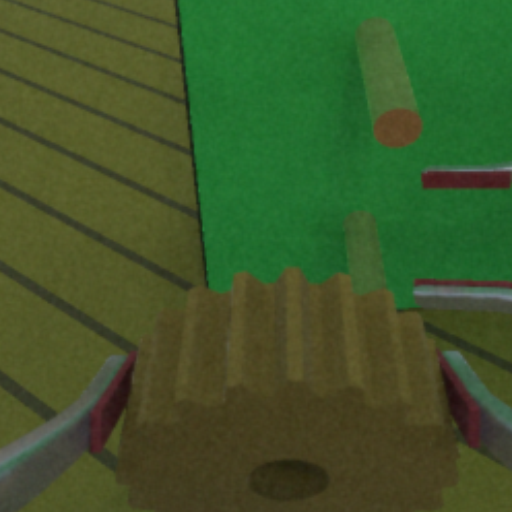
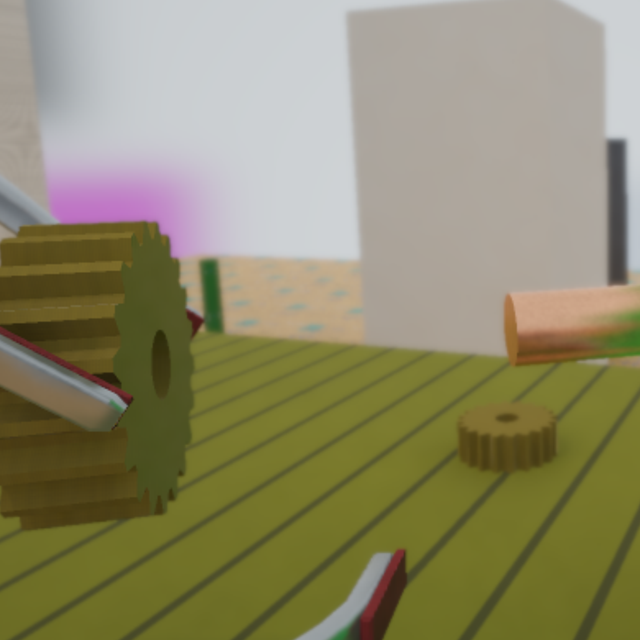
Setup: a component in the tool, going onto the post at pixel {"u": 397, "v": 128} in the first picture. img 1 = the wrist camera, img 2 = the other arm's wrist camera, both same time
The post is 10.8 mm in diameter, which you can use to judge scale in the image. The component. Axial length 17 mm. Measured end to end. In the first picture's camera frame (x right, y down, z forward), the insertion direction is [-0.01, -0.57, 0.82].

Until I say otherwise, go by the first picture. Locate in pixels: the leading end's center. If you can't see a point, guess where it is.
(286, 368)
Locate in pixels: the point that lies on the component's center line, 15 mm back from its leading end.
(288, 464)
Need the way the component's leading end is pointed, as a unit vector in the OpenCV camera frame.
[-0.01, -0.57, 0.82]
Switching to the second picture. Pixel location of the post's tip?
(510, 329)
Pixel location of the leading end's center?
(161, 364)
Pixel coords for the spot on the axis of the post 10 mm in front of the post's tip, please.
(441, 335)
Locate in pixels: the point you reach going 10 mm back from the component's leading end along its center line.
(94, 369)
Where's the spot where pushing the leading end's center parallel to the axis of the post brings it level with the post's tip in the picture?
(484, 339)
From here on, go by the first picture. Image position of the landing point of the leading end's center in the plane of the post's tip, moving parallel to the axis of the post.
(284, 156)
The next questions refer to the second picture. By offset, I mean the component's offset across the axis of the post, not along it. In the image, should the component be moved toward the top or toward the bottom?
Top
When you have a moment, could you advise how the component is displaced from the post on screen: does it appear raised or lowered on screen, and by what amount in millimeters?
Lowered, 1.2 mm
